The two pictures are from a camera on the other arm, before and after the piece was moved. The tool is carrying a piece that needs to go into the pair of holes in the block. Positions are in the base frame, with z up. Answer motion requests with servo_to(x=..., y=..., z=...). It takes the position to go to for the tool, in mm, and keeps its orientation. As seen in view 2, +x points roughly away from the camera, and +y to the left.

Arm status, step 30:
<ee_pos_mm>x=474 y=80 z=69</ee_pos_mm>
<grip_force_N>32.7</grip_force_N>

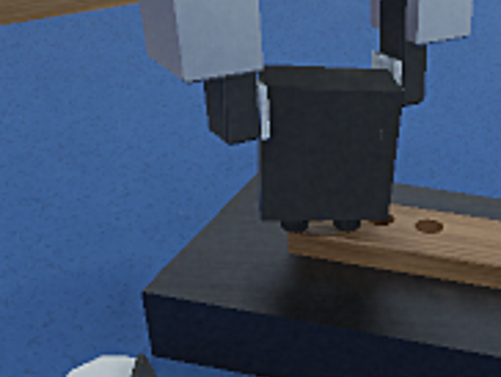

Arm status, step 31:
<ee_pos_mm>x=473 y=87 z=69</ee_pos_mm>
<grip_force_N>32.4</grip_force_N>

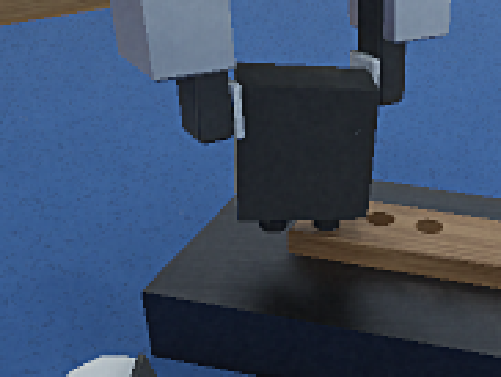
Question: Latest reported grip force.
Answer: 32.4 N
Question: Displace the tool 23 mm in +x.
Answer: servo_to(x=496, y=87, z=69)
